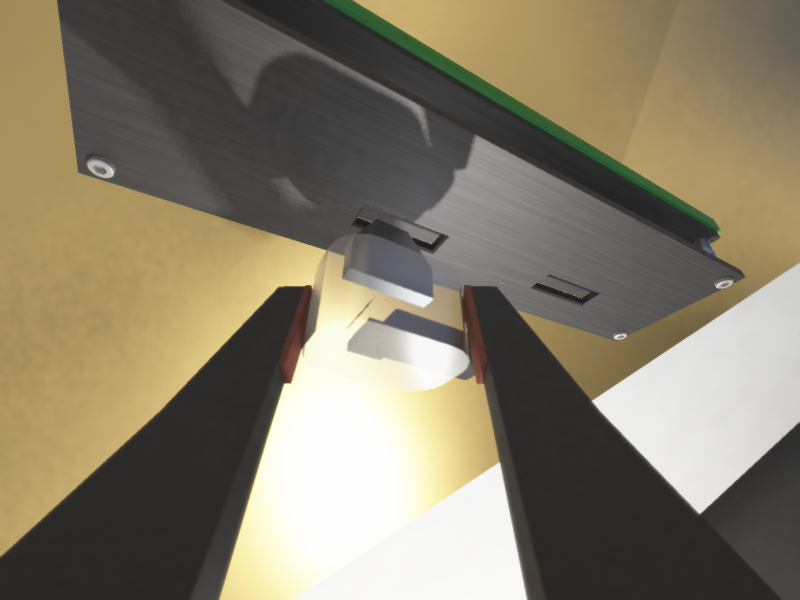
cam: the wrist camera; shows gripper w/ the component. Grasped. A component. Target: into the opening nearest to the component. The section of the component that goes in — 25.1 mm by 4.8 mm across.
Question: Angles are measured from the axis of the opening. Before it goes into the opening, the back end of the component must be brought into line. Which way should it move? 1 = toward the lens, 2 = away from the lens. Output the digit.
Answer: 2
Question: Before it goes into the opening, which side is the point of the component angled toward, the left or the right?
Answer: It's angled toward the right.
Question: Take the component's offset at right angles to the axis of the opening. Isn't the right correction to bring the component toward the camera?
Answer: No
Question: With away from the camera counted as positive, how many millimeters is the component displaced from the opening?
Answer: -4.7 mm
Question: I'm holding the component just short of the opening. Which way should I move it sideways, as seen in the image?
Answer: Right.
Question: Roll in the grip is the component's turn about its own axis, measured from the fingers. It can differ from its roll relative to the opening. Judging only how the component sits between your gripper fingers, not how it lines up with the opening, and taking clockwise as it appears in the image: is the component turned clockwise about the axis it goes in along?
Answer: Yes
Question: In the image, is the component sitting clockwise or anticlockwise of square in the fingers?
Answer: clockwise
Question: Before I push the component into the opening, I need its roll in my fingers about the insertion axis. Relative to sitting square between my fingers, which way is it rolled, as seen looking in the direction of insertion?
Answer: Clockwise
